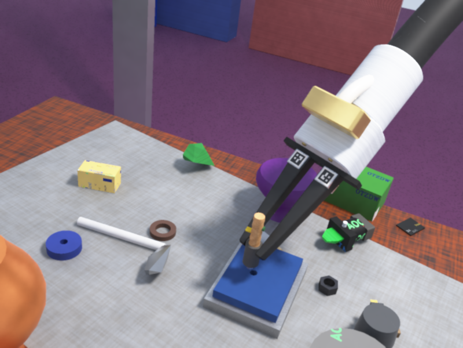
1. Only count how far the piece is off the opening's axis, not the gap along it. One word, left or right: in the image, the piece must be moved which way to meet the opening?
right
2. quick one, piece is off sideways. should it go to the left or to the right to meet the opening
to the right
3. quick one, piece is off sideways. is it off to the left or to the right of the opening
to the left
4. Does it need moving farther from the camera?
Yes.
